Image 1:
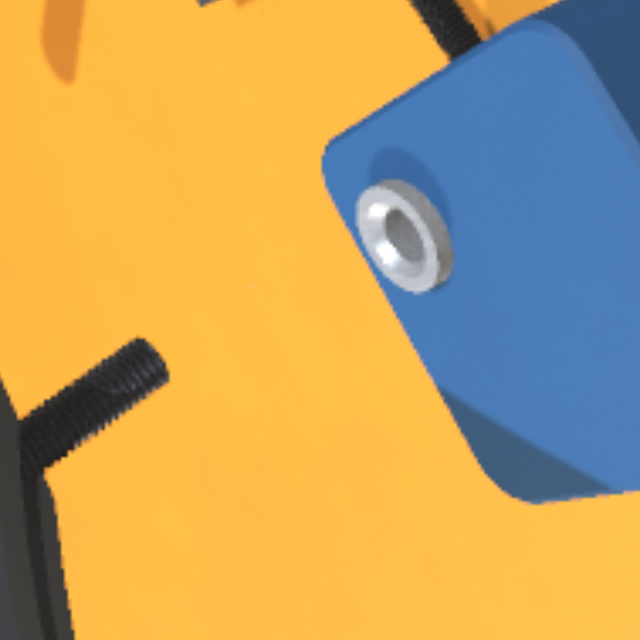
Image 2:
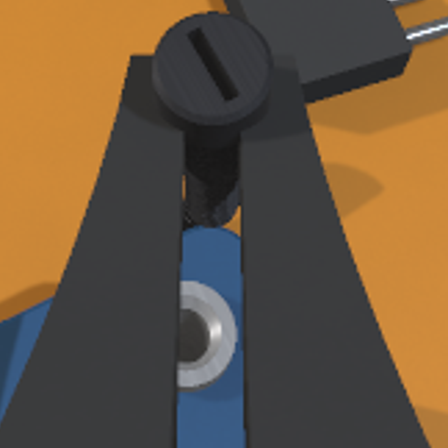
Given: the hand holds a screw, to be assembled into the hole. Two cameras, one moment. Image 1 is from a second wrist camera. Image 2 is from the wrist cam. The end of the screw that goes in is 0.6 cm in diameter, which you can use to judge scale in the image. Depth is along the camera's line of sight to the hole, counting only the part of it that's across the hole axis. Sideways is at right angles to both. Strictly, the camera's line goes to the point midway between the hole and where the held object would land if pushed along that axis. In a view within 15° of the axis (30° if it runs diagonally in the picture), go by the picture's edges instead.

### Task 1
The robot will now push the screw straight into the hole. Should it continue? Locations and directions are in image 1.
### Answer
Not yet. Tilt the screw's rear end 7° toward the top of the picture, pivoting on its leading end. Move the screw 0.8 mm toward the bottom of the picture and 2.6 mm nearer to the camera. Then guide it straight in.
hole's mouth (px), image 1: (396, 239)
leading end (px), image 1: (152, 359)
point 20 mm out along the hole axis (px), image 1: (255, 314)
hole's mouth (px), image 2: (185, 332)
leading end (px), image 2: (211, 202)
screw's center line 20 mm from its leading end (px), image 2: (212, 124)
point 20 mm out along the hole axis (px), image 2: (204, 269)
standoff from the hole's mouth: 32.0 mm
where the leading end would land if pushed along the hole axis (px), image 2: (180, 310)
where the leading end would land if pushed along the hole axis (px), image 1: (381, 239)
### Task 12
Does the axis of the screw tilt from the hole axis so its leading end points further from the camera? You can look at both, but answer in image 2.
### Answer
yes
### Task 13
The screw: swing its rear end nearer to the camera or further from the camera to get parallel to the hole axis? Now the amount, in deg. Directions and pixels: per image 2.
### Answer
4° further
